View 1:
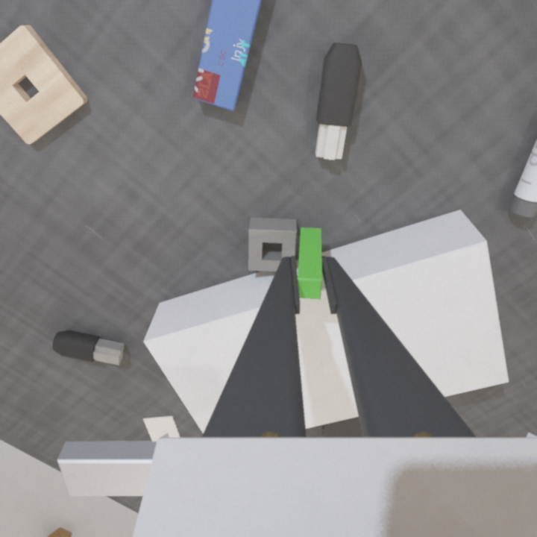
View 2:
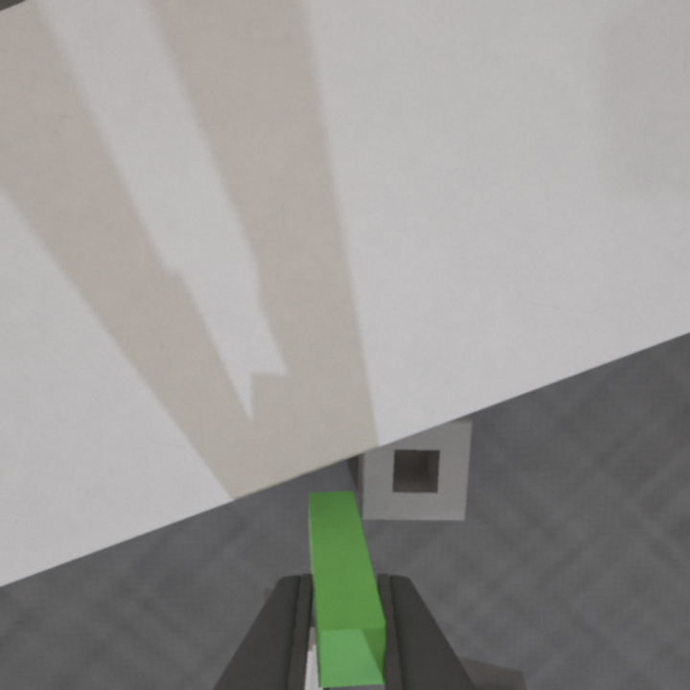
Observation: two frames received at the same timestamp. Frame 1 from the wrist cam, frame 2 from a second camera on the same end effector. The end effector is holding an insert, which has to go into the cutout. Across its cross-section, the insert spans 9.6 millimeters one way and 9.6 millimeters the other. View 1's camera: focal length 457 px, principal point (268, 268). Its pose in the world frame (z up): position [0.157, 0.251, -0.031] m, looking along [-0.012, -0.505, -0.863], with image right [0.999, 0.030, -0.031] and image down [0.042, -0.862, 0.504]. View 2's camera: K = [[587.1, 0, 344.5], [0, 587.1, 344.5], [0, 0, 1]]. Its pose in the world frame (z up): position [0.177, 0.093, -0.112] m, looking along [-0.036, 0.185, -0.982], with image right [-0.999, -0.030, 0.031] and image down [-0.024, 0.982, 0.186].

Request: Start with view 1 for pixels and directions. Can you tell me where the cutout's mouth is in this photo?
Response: (271, 251)
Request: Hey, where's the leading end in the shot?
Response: (310, 236)
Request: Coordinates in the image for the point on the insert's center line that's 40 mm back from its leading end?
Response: (309, 280)
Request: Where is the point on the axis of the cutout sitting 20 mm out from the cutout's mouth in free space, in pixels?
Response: (270, 272)
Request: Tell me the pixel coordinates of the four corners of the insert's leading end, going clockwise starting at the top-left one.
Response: (300, 227), (321, 228), (319, 245), (300, 244)
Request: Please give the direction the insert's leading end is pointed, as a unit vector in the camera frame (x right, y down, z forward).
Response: [0.09, -0.52, 0.85]
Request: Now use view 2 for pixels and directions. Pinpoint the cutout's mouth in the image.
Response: (416, 471)
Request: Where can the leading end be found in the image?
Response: (330, 511)
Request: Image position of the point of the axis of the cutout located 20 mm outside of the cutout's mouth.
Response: (432, 514)
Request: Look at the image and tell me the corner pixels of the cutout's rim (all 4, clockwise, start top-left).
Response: (394, 449), (440, 450), (437, 493), (392, 492)
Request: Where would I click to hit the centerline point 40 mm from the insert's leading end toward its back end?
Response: (347, 628)
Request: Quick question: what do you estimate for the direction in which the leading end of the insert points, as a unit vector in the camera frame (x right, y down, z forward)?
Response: [-0.09, -0.17, 0.98]
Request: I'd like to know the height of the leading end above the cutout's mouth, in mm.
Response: 0.5 mm
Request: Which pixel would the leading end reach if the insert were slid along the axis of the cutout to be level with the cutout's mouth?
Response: (330, 510)
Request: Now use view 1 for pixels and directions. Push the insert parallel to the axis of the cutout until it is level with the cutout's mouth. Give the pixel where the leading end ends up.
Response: (310, 236)
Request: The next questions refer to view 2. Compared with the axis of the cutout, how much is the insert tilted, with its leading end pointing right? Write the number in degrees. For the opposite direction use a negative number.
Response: -3
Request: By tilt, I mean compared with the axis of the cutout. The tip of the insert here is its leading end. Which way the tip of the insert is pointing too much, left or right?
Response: It points too much to the left.
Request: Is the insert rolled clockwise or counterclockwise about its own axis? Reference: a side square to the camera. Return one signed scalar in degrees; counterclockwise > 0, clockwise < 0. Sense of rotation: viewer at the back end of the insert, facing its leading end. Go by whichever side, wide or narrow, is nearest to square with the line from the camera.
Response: -7
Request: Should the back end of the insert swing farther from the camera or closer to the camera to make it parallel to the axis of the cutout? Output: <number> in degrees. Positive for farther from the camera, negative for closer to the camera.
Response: 0
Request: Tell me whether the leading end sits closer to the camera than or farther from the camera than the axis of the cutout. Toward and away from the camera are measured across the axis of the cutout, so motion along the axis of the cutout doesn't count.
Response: Farther
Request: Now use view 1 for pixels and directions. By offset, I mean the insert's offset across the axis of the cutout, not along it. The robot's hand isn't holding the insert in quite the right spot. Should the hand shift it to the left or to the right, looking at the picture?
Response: It should shift it to the left.
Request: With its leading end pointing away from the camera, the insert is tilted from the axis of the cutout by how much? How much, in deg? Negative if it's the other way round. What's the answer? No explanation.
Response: -1
